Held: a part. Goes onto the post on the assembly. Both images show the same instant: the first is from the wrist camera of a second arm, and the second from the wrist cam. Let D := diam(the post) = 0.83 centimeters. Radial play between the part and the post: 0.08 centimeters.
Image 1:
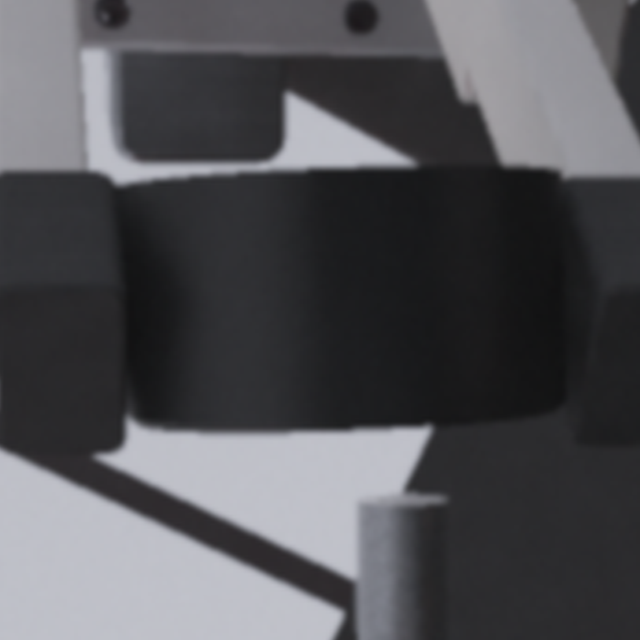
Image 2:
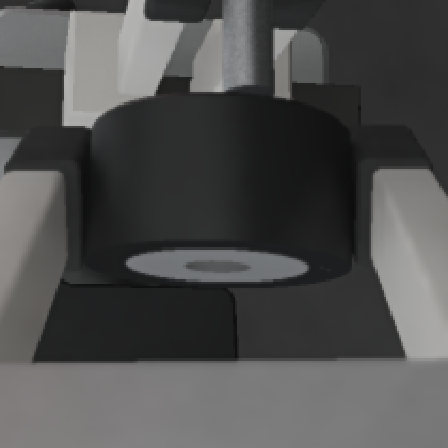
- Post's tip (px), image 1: (402, 499)
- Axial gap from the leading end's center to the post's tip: 7 mm
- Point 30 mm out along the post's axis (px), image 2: (251, 280)
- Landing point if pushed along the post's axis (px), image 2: (221, 87)
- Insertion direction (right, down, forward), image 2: [-0.01, -0.96, 0.29]
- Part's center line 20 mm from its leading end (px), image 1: (339, 193)
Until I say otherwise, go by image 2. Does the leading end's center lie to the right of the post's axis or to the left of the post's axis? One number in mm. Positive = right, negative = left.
-4
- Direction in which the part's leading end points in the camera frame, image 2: [0.02, -0.95, 0.30]
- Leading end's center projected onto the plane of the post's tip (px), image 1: (349, 496)
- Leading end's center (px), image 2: (221, 132)
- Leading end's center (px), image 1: (348, 416)
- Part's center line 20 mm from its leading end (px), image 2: (217, 259)
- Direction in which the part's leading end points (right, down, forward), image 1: [0.04, 0.98, 0.19]
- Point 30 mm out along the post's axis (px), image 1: (402, 161)
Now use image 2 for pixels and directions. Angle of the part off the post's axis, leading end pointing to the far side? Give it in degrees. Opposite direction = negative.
0.6
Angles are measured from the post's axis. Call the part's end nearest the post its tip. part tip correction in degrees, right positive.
-2.0
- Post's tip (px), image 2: (249, 93)
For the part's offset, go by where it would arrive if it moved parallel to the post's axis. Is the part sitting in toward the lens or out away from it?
in
